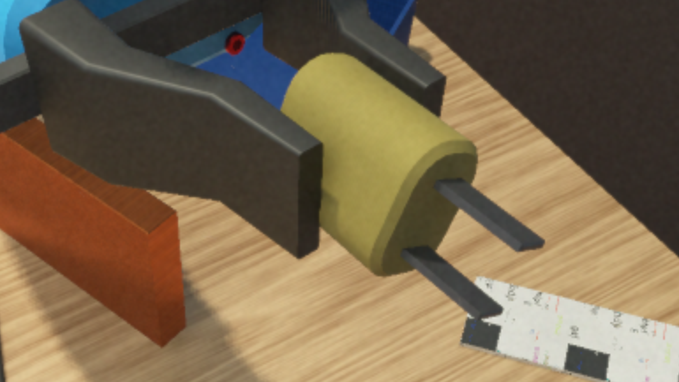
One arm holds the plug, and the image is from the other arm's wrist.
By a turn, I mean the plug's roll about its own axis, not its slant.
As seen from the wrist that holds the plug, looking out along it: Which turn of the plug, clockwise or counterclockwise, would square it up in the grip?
Clockwise
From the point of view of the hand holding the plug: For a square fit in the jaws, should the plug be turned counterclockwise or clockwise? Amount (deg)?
Clockwise, 25 degrees
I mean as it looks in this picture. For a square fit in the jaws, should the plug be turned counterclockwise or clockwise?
Counterclockwise
